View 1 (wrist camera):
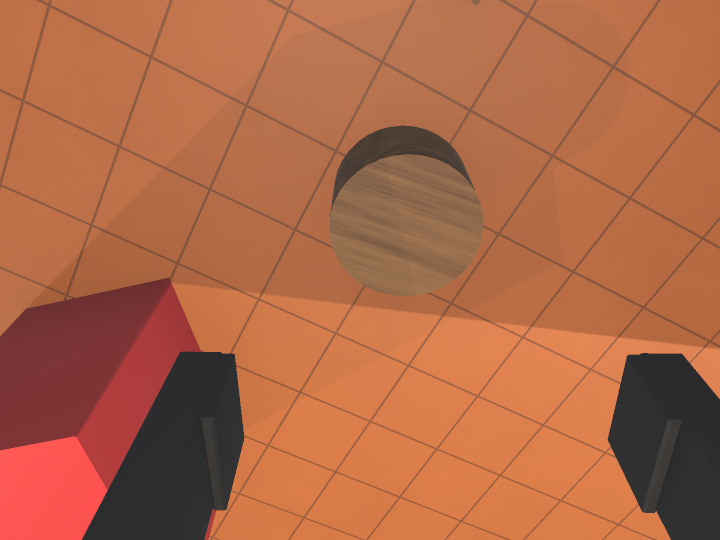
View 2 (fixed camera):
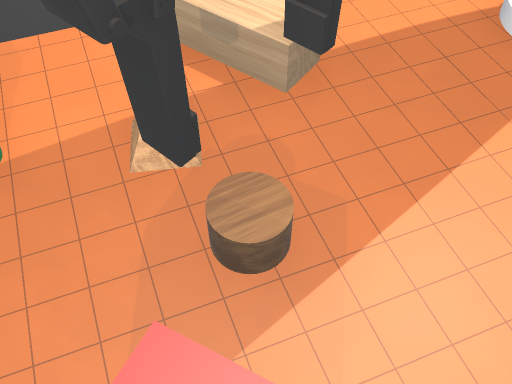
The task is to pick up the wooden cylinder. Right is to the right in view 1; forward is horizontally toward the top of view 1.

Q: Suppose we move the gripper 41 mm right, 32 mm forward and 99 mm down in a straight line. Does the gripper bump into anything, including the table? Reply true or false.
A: true
